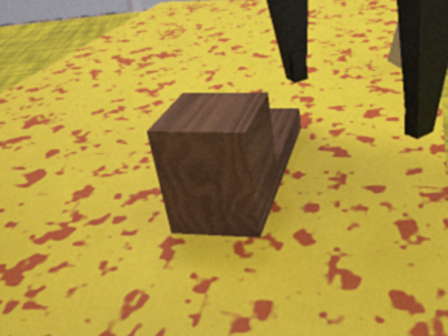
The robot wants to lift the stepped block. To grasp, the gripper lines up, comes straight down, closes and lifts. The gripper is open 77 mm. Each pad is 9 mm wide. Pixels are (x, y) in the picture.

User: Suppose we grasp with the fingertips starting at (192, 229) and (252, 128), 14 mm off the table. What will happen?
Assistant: It's held firmly, and lifts cleanly.
